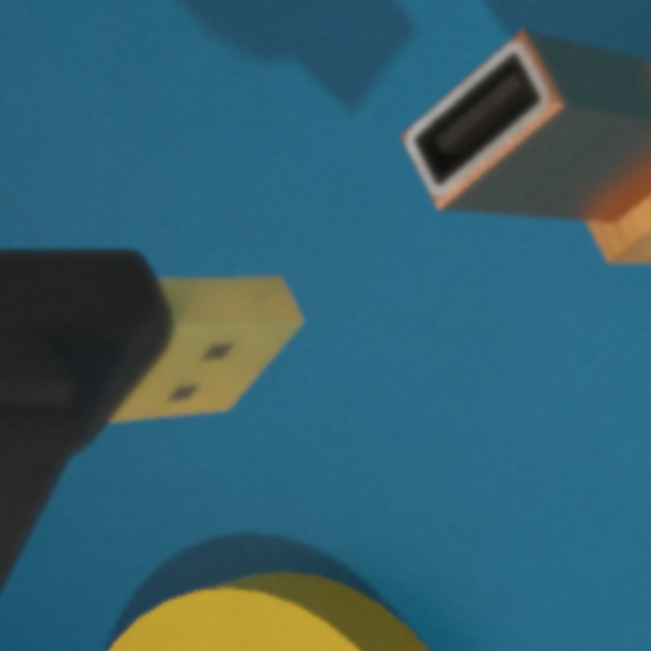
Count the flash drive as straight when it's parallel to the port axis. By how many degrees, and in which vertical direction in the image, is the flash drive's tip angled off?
2.1° up
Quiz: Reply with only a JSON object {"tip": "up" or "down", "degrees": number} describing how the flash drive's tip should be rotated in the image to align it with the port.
{"tip": "down", "degrees": 2.1}
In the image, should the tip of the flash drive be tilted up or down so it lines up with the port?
down
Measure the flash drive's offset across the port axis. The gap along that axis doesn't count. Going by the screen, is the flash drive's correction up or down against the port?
The correction is up on the screen.
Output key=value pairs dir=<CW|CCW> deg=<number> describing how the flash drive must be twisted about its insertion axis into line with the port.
dir=CW deg=4.2
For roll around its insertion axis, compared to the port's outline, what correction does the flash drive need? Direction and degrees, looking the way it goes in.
Clockwise 4.2°
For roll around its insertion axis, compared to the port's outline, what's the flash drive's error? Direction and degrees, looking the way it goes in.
Counterclockwise 4.2°
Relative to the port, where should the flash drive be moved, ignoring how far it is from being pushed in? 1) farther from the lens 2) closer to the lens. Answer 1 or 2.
2
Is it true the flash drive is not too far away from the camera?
No
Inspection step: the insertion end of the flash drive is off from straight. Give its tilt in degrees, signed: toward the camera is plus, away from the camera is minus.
7.5°
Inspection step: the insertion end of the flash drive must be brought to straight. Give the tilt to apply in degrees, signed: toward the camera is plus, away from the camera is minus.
-7.5°
